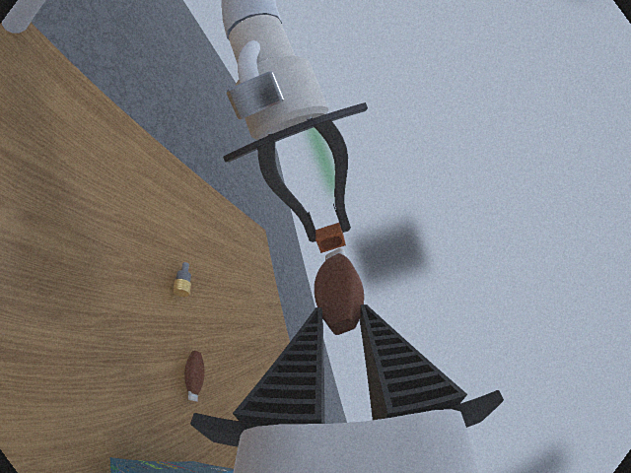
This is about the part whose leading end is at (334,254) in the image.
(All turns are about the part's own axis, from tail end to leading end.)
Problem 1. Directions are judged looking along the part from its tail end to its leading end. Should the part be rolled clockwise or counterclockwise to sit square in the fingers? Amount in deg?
25° clockwise
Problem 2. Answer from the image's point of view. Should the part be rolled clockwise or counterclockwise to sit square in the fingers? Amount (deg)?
25° clockwise
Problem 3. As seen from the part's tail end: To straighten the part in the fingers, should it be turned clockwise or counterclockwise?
Clockwise
